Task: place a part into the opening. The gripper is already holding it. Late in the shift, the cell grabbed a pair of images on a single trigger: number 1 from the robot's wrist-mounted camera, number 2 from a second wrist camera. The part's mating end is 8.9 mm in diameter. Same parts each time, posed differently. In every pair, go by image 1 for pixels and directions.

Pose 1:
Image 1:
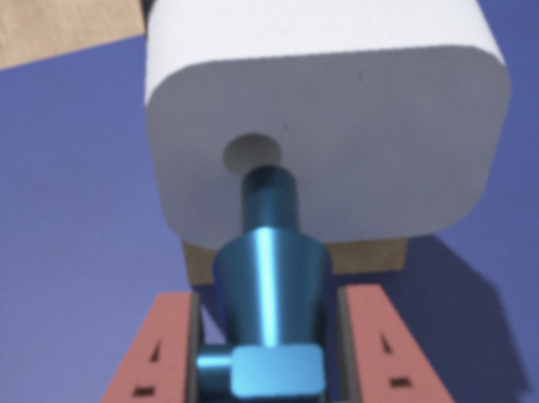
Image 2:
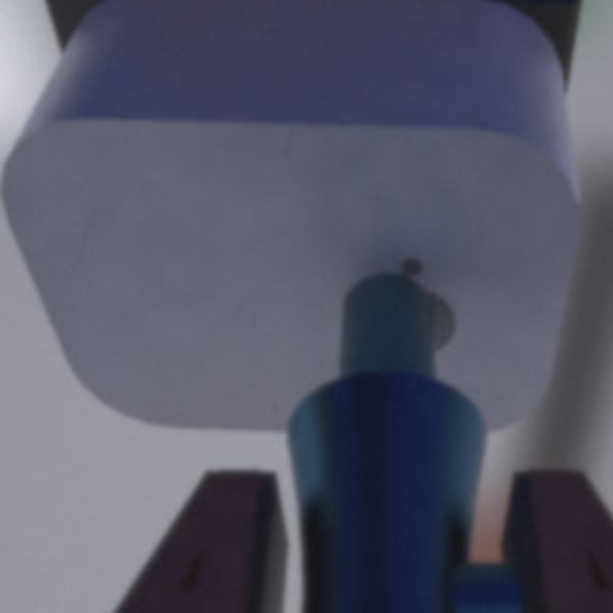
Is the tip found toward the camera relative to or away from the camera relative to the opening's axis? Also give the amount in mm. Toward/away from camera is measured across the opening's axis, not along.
4 mm away

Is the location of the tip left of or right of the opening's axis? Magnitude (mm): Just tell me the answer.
2 mm right

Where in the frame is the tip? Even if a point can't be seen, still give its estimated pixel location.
(269, 184)

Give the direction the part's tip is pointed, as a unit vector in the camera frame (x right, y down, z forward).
[-0.02, -0.78, 0.63]

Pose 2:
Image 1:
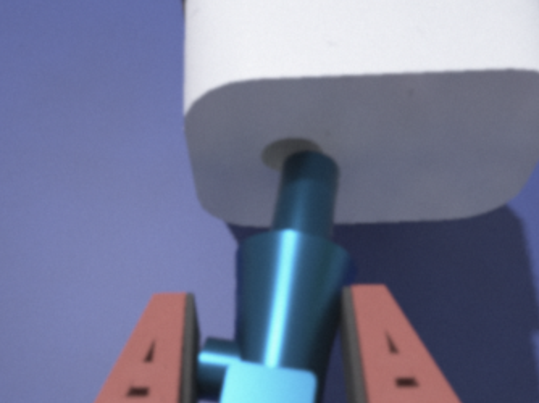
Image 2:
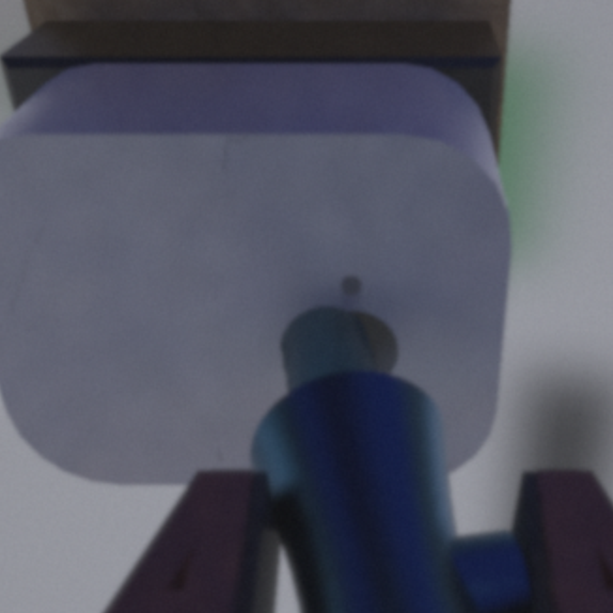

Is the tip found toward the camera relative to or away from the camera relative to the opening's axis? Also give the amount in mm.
2 mm away

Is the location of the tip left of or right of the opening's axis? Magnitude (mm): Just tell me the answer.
3 mm right

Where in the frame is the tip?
(311, 168)

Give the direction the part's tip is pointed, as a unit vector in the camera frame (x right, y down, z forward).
[0.16, -0.86, 0.48]

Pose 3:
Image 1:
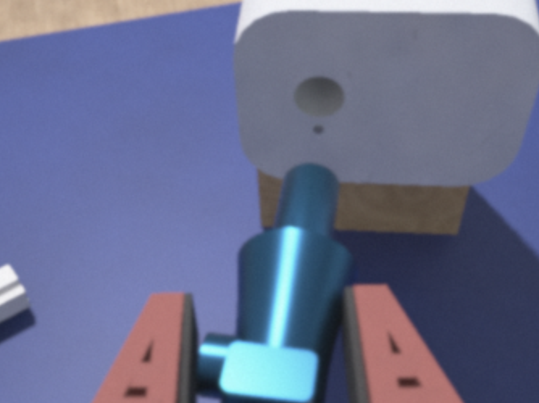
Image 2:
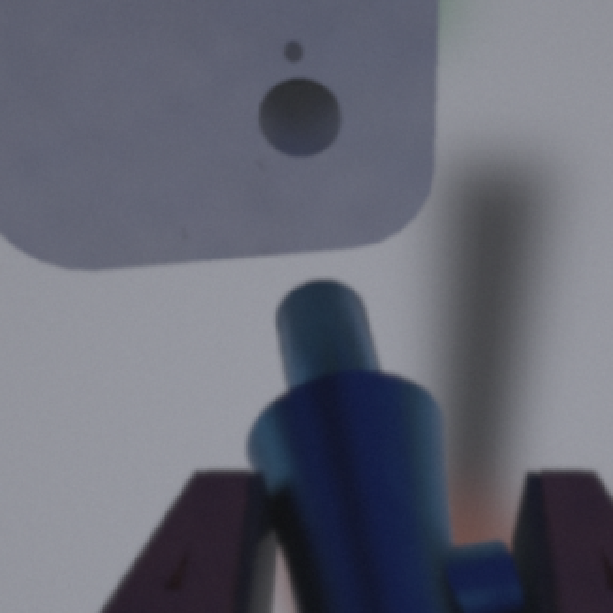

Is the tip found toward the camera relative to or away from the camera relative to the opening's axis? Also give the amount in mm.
5 mm toward

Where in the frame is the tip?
(311, 182)

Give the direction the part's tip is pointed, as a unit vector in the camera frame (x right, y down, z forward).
[0.16, -0.78, 0.60]

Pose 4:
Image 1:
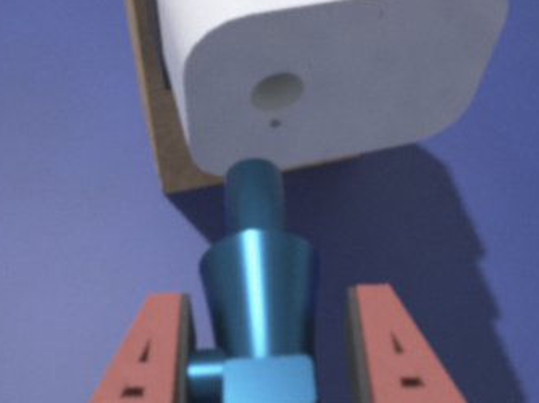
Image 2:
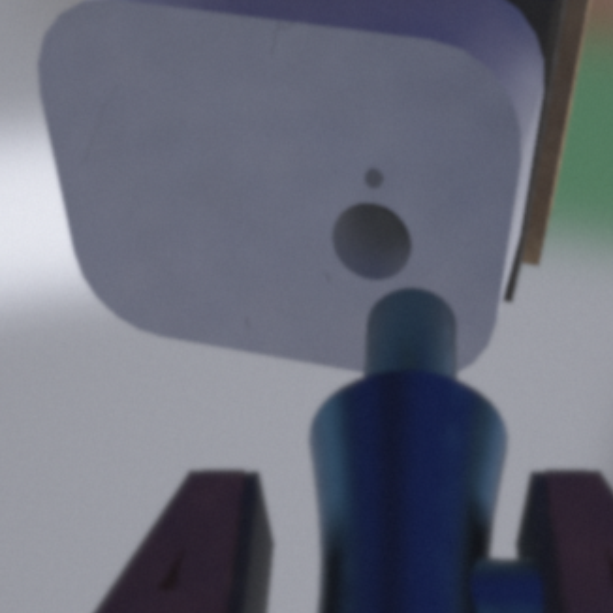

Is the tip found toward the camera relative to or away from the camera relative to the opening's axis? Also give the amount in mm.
2 mm toward

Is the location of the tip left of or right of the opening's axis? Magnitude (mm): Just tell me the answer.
8 mm left

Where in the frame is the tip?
(253, 176)

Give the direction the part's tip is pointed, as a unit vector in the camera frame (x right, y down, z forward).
[-0.06, -0.83, 0.56]
